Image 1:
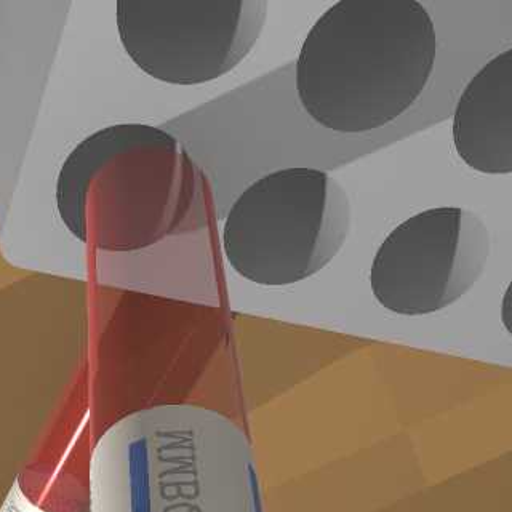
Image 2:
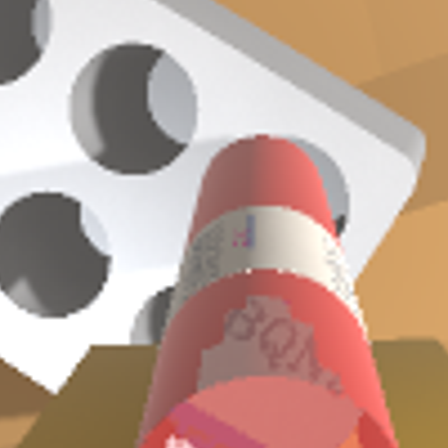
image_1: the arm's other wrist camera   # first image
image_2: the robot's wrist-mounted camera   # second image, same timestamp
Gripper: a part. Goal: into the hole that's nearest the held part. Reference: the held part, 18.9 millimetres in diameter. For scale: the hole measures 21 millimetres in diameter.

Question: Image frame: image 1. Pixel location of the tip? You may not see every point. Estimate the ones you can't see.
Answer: x=149, y=203
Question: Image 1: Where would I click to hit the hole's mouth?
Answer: x=126, y=190
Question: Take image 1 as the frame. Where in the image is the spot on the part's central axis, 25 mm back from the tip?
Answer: x=157, y=299
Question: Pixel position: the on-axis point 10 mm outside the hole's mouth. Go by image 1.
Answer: x=139, y=226
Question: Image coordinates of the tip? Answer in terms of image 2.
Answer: x=261, y=195
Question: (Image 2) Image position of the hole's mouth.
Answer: x=281, y=202
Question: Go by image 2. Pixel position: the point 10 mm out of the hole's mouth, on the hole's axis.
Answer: x=272, y=211
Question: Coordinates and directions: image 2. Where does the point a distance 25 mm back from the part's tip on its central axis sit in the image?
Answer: x=262, y=227
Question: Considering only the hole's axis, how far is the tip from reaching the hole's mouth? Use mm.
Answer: 2.7 mm
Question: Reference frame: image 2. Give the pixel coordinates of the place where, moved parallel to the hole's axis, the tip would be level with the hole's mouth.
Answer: x=264, y=193
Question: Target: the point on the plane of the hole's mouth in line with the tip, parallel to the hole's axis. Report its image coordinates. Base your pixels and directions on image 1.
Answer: x=145, y=193
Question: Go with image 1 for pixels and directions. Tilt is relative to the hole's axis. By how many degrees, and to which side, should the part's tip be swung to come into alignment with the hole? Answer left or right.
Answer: 8 degrees, left
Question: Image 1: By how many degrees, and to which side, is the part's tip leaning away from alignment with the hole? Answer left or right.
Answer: 8 degrees, right
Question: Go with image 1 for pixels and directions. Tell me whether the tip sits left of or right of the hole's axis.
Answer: Right
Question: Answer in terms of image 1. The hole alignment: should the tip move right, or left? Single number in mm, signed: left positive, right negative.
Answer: 2.6
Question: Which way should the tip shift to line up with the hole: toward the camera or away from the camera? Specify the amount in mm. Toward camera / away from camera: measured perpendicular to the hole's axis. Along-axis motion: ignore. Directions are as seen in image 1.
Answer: 1.8 mm toward
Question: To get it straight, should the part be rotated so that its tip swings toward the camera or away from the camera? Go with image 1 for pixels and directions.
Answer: Toward the camera
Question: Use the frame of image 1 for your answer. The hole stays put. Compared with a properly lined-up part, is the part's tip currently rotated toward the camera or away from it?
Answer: The tip is rotated 4° away from the camera.
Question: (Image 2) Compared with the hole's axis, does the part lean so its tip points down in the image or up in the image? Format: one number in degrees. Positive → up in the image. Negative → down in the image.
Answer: 3
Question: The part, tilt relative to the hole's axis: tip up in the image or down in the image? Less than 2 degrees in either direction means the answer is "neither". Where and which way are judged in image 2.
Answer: Up
